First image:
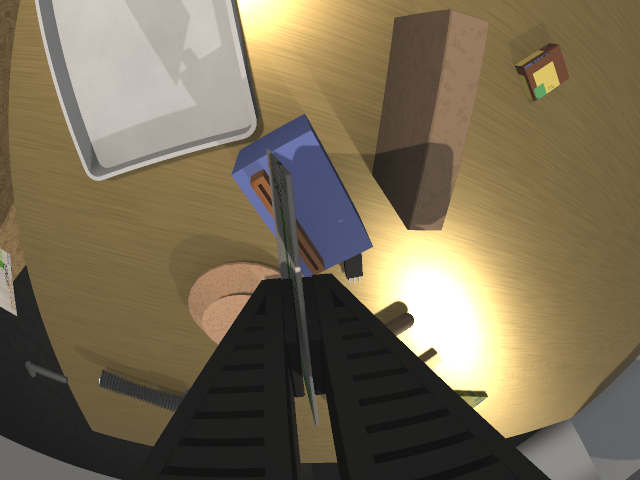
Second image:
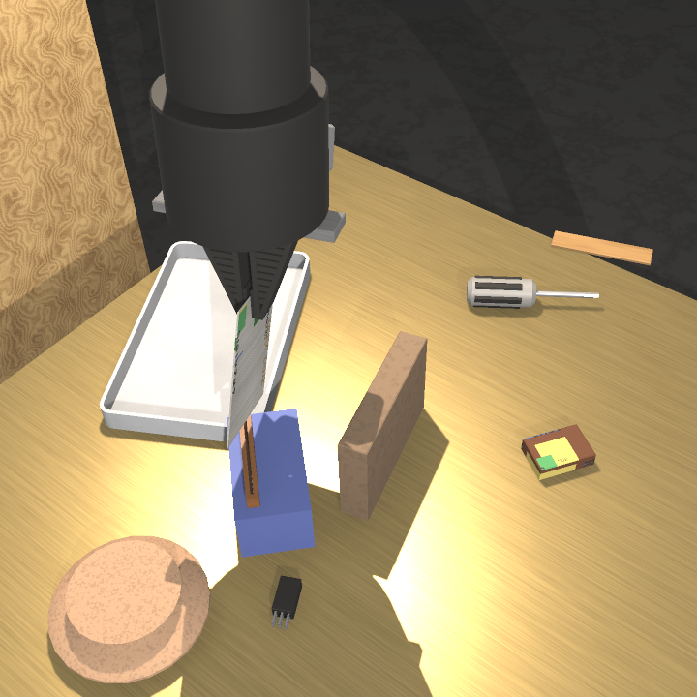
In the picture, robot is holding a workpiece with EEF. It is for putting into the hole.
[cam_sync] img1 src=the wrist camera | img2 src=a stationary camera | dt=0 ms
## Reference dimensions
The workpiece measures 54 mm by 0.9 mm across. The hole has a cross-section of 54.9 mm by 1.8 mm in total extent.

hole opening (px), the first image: [290, 230]
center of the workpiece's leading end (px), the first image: [274, 213]
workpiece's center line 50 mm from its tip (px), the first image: [285, 256]
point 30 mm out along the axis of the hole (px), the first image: [294, 271]
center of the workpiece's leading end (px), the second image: [245, 420]
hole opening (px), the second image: [248, 453]
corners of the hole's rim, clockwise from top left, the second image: [242, 416], [246, 416], [253, 492], [250, 493]
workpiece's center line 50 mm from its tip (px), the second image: [252, 345]
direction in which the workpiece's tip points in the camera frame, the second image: [-0.13, 0.82, 0.56]
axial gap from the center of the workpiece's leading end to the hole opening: 9 mm
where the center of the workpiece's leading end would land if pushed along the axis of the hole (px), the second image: [247, 430]
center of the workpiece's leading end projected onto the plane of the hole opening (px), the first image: [274, 203]
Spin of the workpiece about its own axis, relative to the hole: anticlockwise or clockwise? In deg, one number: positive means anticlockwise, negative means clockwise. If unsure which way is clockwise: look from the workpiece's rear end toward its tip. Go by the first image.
-25
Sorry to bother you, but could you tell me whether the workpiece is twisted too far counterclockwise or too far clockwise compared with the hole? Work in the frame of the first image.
Clockwise
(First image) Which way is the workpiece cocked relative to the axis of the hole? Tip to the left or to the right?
left
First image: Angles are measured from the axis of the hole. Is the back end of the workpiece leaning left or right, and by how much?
Right, 4°
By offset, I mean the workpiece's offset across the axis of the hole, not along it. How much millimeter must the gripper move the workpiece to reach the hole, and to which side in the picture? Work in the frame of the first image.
7 mm to the right
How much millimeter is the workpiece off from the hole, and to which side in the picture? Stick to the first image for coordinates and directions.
7 mm to the left
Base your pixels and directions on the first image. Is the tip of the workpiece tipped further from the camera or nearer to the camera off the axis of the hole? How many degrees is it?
further, 15 degrees
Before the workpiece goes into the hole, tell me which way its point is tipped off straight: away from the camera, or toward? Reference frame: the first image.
Away
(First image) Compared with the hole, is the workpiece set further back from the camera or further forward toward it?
Further forward
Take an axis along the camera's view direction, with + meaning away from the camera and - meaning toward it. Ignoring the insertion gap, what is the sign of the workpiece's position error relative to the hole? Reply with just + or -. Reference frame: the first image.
-
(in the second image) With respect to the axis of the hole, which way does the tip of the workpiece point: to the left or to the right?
left
